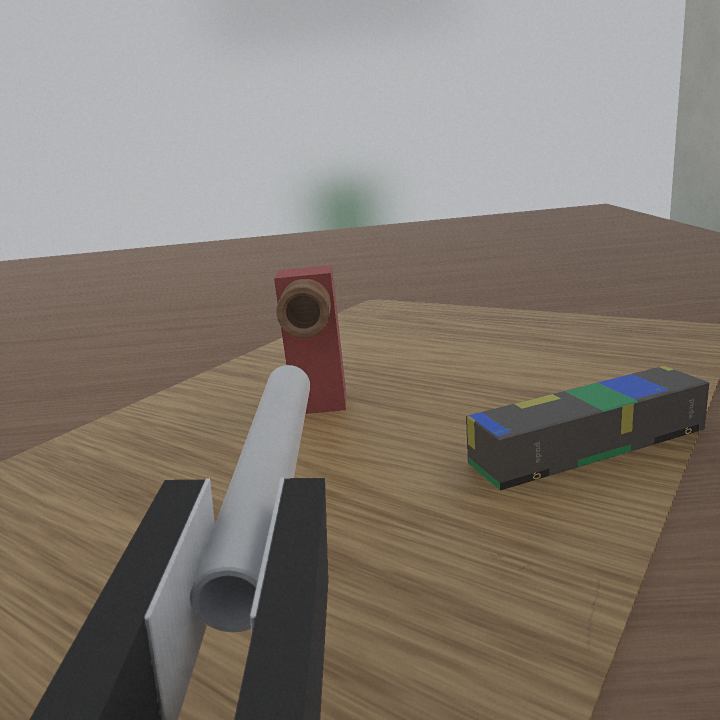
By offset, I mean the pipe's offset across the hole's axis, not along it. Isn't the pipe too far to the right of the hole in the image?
Yes

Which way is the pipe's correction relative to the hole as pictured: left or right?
Left

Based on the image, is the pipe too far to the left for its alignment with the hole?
No

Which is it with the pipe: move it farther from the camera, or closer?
Move it closer to the camera, 1 mm.
